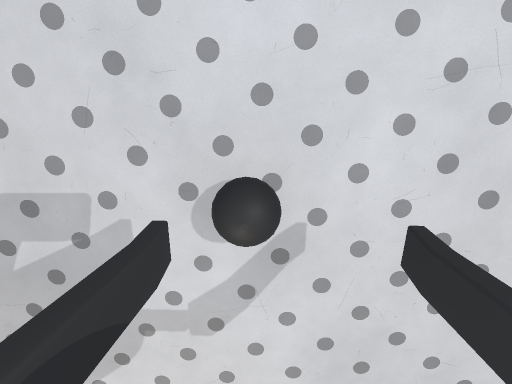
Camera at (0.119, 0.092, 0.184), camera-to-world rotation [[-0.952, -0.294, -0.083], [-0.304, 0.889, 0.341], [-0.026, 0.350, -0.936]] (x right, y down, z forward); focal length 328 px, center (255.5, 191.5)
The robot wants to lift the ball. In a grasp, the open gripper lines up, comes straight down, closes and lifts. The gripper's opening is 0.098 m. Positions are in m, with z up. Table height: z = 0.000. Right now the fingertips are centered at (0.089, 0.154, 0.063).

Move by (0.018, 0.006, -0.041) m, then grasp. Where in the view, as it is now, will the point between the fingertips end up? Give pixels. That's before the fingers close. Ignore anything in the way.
(245, 206)

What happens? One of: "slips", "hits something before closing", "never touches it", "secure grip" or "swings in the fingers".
secure grip

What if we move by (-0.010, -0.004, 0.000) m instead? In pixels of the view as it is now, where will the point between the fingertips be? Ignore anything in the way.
(310, 242)

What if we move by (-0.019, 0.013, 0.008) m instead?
(321, 292)
